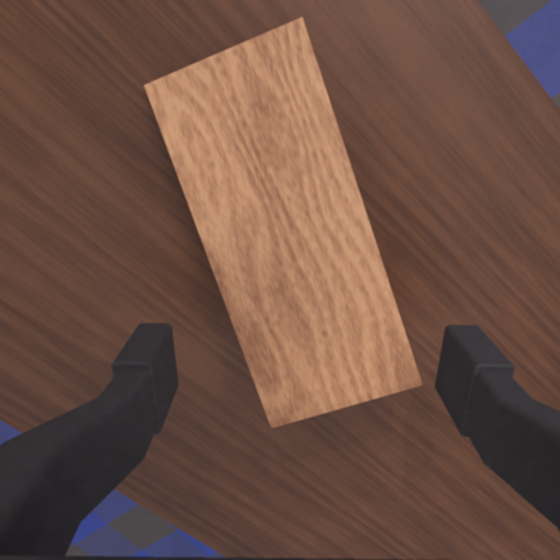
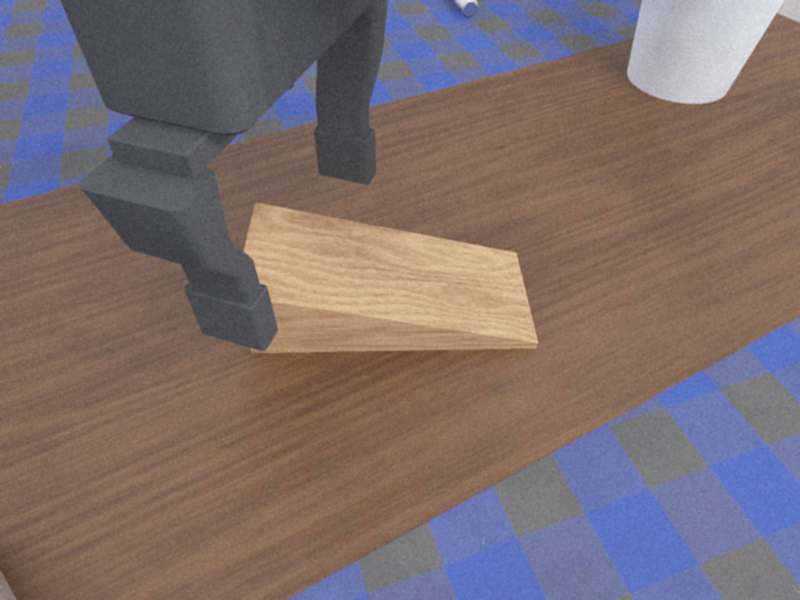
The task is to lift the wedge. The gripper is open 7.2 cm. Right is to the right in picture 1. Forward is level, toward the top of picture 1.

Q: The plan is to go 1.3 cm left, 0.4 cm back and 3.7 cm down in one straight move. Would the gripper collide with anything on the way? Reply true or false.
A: true
